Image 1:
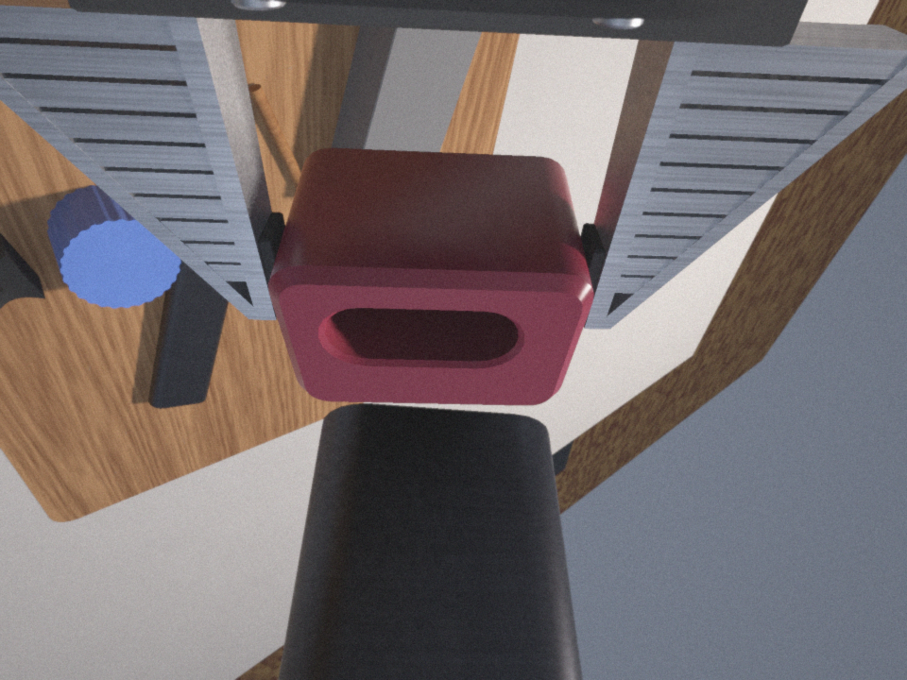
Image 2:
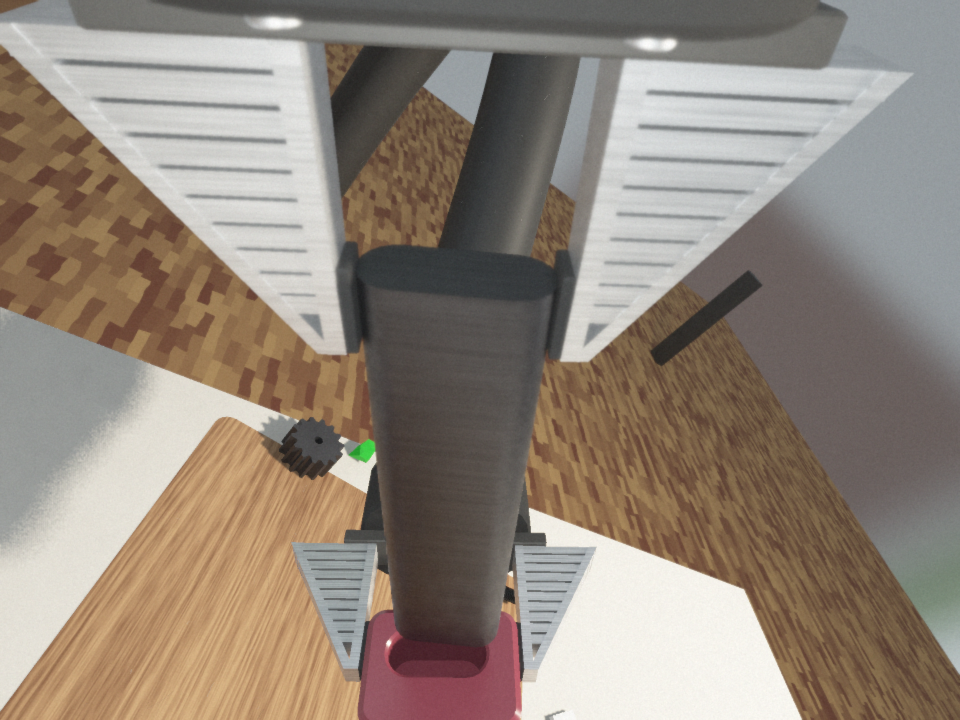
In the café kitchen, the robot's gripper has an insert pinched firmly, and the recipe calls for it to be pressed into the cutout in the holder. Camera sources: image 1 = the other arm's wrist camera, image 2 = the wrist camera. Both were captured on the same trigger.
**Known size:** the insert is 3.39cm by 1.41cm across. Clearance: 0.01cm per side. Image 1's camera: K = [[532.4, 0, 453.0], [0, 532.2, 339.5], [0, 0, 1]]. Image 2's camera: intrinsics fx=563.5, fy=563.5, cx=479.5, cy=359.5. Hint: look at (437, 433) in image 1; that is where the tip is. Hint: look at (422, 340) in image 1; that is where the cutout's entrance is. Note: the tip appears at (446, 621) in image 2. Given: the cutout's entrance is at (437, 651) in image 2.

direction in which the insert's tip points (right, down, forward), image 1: [-0.01, -0.77, 0.64]
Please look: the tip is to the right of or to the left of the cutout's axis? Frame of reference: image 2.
right
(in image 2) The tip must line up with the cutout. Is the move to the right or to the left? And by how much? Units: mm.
2.9 mm left
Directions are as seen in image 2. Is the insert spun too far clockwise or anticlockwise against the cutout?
clockwise
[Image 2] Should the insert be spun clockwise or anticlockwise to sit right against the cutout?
anticlockwise
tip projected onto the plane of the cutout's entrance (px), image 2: (445, 644)
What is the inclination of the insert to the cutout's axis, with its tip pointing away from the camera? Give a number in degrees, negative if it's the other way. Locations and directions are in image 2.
-1
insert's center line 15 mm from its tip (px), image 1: (435, 533)
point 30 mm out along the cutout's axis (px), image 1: (415, 506)
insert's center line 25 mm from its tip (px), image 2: (447, 584)
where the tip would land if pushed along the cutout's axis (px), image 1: (438, 332)
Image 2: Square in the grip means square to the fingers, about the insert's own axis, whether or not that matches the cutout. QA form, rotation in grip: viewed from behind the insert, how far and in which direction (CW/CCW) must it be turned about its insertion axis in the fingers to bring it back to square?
5° CCW
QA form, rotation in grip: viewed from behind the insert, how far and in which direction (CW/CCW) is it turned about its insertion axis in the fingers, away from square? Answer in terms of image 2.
5° CW
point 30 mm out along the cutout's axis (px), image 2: (437, 615)
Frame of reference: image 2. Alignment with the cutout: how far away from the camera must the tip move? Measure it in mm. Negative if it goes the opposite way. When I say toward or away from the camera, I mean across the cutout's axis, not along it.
-2.3
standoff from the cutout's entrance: 19.6 mm
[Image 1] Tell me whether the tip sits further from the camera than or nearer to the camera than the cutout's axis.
nearer
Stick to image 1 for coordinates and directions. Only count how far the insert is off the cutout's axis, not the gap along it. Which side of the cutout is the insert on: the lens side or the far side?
the lens side
